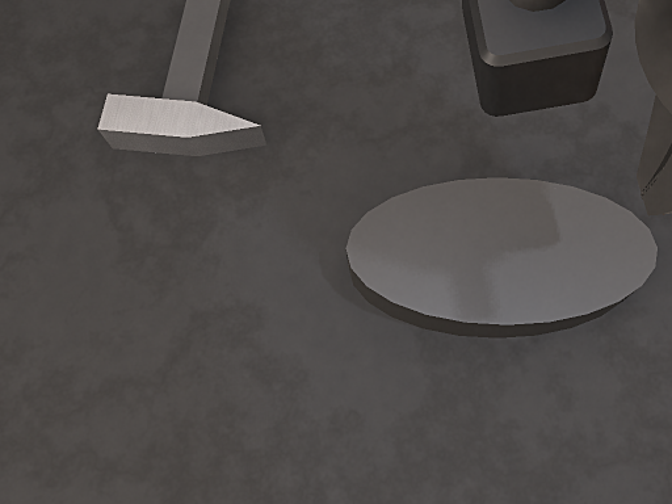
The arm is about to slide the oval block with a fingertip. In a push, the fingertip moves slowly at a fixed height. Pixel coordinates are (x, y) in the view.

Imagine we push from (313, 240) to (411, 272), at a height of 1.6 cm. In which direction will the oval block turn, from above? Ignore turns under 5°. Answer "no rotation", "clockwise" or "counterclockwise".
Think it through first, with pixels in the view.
In the view, it goes mostly right.
The center of mass is at (497, 257).
The push's line passes below the center of mass.
Pushing right, below the center of mass, turns it counterclockwise.
Answer: counterclockwise
